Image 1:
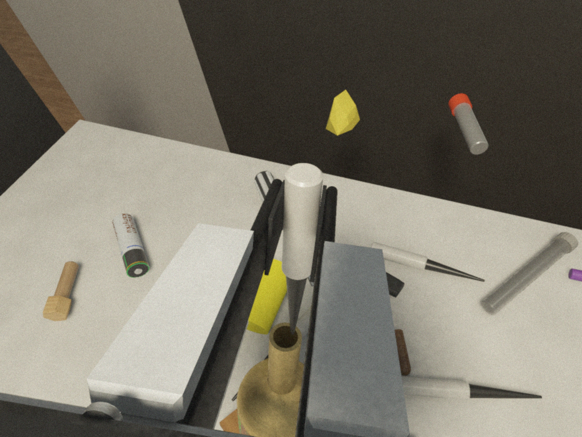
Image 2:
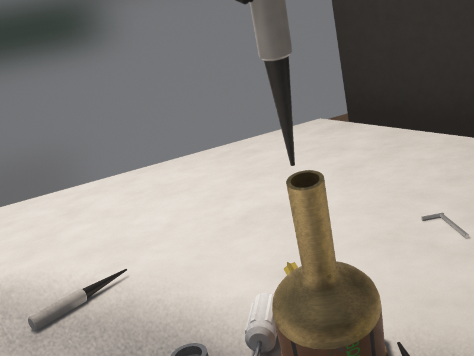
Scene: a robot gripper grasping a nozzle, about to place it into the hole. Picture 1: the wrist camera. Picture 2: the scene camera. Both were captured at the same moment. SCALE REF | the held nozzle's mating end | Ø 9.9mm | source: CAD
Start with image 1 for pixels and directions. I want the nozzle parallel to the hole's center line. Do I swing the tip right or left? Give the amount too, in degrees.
left, 0.9°
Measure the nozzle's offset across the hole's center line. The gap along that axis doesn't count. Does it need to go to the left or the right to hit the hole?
left
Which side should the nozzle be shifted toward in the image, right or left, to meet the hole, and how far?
Left, 3 mm
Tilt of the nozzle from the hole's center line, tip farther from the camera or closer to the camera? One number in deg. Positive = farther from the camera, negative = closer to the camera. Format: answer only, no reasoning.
-0.6
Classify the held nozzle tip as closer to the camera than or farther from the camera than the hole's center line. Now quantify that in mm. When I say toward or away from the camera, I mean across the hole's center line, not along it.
closer, 3 mm
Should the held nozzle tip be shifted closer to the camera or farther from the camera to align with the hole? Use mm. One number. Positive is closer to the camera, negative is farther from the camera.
-3
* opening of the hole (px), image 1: x=285, y=336
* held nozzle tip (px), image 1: x=292, y=332
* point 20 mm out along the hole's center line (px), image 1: x=287, y=314
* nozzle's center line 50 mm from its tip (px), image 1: x=297, y=266
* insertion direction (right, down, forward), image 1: [-0.06, 0.73, 0.68]
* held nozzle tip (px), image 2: x=292, y=165
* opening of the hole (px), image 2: x=305, y=179
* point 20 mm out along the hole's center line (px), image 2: x=298, y=139
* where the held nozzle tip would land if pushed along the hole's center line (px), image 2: x=295, y=182
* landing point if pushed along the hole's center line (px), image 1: x=291, y=341
